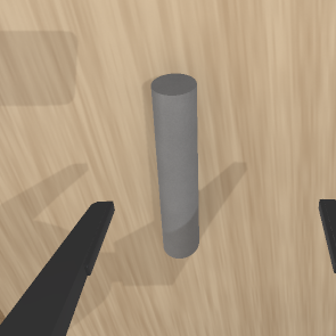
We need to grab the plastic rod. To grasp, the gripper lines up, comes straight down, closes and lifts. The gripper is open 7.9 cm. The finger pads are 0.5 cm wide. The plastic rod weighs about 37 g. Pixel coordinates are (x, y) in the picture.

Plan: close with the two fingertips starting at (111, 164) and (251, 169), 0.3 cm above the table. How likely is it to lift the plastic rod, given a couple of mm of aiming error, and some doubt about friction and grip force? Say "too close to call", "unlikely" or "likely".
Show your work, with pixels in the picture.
Way in: clear.
The fingers overlap it by 1.9 cm from their tips.
Width at the pads: 2.1 cm
Once gripped, the pads press on it head-on.
Weight: about 37 g
Center of mass: (178, 172), 0.3 cm horizontally from the middle of where it's gripped
The pads can hold that.
Answer: likely
